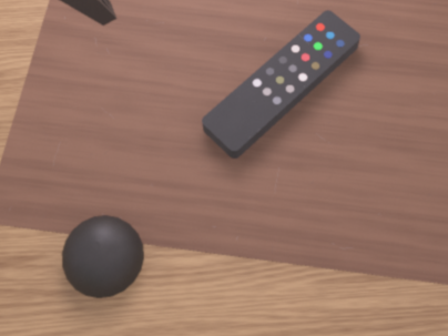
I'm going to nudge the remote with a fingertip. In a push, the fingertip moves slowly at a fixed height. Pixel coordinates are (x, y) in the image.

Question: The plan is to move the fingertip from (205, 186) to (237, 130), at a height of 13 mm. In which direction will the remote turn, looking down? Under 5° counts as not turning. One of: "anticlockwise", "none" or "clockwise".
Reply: none
